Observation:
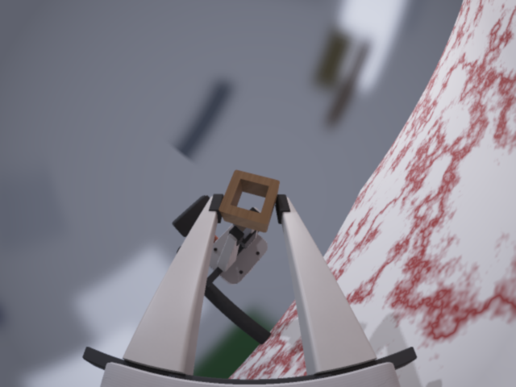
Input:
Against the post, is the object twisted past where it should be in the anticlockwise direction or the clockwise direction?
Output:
anticlockwise

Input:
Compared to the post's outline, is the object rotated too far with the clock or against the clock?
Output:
against

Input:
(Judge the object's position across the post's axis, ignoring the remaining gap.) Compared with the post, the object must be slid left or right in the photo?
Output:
Left

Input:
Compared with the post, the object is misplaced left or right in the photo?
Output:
Right

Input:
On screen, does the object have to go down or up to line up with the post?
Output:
Down

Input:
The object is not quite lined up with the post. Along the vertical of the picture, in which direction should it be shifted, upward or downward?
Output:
Downward

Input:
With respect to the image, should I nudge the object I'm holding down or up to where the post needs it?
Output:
down

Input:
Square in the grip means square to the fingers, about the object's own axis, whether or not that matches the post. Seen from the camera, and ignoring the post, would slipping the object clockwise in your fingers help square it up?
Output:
No

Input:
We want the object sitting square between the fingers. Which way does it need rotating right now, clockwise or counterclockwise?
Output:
It needs rotating counterclockwise, by 17°.

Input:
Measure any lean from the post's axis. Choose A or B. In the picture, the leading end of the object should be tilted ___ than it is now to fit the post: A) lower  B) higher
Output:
B
